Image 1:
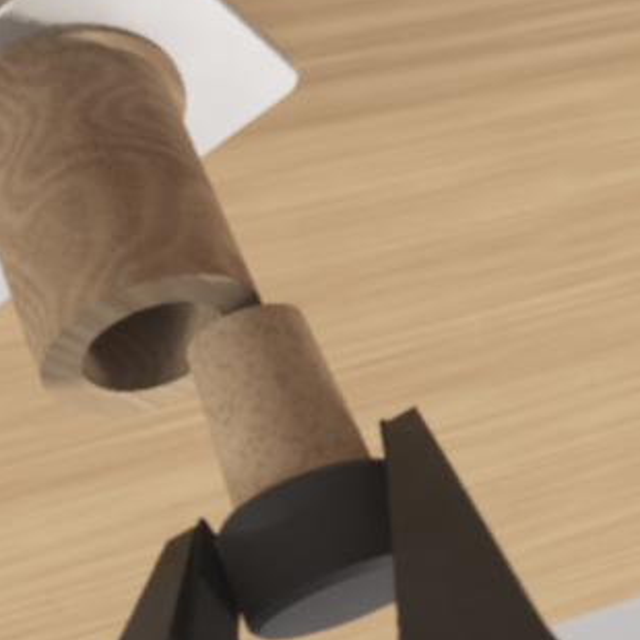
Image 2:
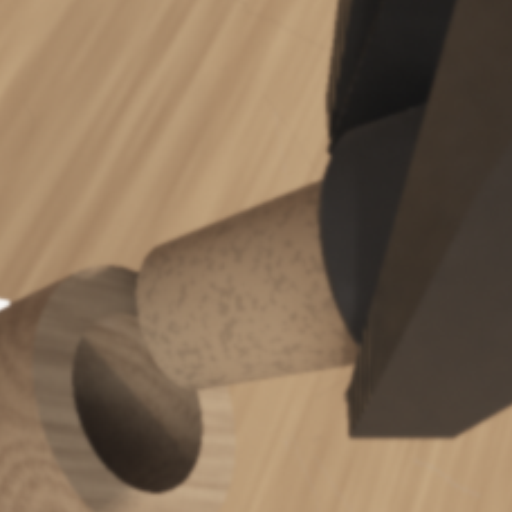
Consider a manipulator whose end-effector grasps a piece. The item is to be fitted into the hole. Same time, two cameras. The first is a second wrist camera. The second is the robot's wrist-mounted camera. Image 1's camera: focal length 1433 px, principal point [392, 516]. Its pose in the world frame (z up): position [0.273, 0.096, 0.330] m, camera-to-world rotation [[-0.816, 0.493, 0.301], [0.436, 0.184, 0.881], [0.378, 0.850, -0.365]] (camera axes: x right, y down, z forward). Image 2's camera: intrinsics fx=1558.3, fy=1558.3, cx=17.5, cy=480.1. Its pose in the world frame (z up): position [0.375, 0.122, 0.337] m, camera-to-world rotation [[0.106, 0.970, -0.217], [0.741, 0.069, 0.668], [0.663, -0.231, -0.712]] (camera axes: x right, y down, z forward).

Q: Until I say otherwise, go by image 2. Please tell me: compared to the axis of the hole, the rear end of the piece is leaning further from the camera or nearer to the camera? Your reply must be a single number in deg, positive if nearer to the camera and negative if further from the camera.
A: -4
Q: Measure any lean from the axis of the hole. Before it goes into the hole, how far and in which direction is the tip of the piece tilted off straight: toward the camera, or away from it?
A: 4° toward the camera
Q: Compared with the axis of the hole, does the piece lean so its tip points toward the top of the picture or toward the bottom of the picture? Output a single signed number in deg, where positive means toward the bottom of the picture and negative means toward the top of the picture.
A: -6
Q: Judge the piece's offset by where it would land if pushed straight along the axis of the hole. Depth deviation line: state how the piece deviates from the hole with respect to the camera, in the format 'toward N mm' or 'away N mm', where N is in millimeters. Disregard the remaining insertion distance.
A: away 8.4 mm
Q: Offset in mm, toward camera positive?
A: -8.4 mm
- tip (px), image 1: [245, 336]
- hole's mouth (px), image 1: [155, 348]
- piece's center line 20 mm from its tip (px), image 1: [303, 486]
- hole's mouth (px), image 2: [139, 402]
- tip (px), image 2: [182, 316]
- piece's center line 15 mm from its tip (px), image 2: [316, 279]
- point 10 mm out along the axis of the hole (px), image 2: [219, 373]
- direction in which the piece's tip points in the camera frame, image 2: [-0.74, 0.16, 0.65]
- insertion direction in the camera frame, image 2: [-0.66, 0.23, 0.71]
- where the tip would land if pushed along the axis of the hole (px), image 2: [168, 322]
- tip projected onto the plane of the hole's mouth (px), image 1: [239, 323]
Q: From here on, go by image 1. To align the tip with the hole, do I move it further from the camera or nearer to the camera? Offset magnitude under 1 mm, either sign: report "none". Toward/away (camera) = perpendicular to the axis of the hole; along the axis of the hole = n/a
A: nearer
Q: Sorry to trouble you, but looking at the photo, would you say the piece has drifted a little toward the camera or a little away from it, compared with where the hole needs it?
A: away
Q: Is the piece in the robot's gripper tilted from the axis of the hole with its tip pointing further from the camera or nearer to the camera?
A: nearer
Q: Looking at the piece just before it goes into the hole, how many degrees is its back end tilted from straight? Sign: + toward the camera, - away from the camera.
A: -7°
